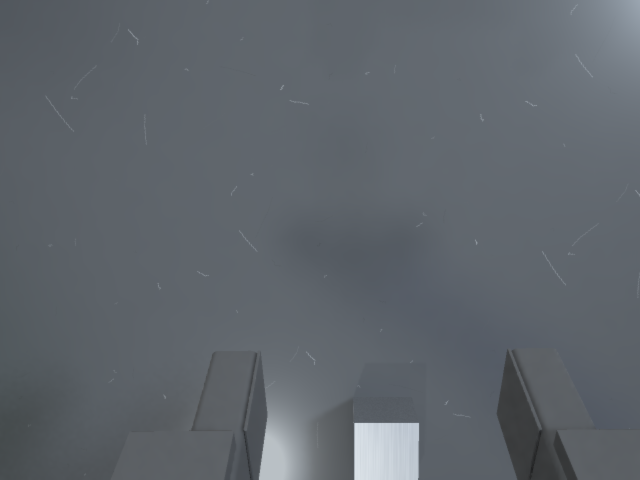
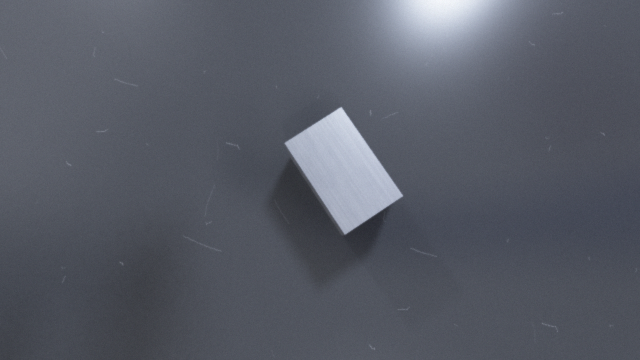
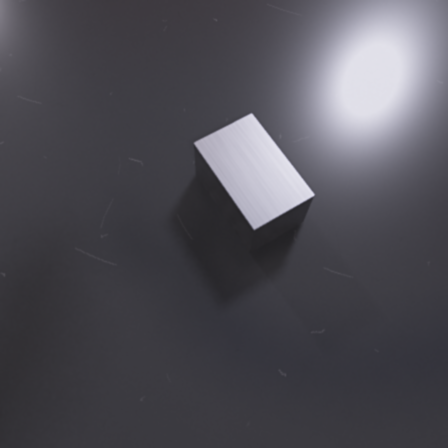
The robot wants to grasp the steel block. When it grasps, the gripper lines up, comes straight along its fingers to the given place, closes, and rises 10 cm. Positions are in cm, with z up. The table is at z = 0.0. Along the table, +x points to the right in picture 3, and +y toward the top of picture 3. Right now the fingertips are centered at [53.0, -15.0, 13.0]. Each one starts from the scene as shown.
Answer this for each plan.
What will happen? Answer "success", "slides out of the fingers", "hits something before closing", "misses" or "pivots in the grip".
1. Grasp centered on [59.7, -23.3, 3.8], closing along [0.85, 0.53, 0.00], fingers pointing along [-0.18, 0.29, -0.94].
misses
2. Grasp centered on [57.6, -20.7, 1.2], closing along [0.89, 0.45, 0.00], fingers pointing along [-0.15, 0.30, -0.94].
success
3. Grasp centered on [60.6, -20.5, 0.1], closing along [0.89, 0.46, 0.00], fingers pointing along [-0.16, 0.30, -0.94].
hits something before closing
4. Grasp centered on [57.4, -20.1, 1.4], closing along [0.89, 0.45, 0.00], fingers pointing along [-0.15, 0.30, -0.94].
success
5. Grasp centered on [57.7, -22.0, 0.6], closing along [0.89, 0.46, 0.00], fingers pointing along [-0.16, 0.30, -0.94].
success
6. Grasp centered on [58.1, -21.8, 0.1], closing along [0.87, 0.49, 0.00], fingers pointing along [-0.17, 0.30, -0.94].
hits something before closing
